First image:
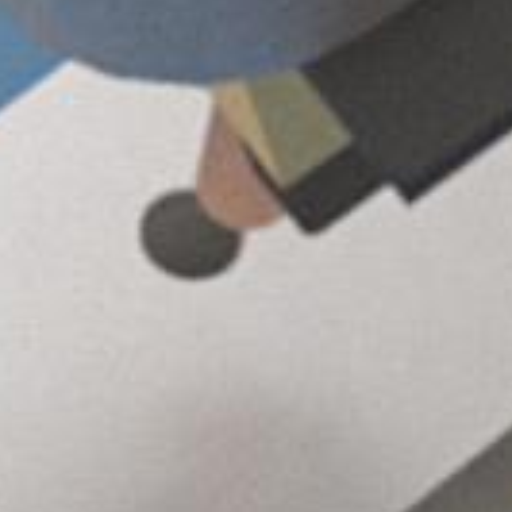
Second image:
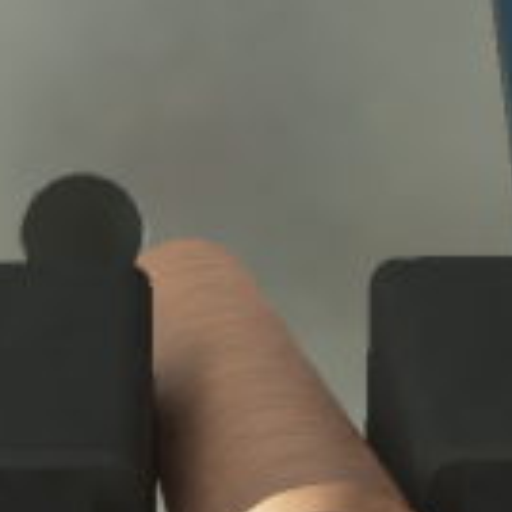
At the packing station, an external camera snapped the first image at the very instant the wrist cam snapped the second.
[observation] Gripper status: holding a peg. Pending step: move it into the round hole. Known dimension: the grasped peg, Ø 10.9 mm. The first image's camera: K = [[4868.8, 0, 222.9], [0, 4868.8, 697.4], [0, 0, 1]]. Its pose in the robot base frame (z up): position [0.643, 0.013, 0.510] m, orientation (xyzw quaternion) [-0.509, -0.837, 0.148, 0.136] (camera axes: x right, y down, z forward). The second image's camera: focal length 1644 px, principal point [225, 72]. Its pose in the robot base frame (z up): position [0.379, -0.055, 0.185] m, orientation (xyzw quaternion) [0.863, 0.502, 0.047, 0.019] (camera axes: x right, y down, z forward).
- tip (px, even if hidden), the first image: [245, 186]
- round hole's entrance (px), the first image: [192, 233]
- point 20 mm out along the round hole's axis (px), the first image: [205, 144]
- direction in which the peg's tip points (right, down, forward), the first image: [-0.11, 0.33, 0.94]
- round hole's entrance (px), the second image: [82, 235]
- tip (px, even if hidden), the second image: [186, 307]
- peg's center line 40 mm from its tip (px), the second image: [266, 482]
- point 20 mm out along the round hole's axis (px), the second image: [76, 280]
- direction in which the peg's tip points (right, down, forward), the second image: [-0.13, -0.09, 0.99]
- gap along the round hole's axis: 25.1 mm
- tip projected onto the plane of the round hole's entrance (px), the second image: [176, 246]
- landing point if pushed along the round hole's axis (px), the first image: [227, 297]

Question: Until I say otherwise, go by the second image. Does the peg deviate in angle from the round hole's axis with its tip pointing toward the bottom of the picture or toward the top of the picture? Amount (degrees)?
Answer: up, 0.5°

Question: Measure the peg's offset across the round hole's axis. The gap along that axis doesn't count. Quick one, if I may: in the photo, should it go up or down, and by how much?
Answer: Up, 1.1 mm

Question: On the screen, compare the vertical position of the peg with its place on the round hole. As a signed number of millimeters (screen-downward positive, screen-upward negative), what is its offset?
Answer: +1.1 mm

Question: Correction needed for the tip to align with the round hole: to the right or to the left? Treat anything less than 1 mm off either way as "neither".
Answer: left

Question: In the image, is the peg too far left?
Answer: No

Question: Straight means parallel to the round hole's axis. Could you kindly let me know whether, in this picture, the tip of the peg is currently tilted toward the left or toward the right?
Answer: The tip is tilted toward the left.

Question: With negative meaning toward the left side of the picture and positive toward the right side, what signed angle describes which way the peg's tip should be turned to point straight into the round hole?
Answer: +3.8°

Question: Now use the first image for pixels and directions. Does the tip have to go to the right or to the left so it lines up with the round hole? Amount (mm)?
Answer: left, 4.9 mm

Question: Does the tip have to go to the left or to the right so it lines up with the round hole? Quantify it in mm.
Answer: left, 4.9 mm
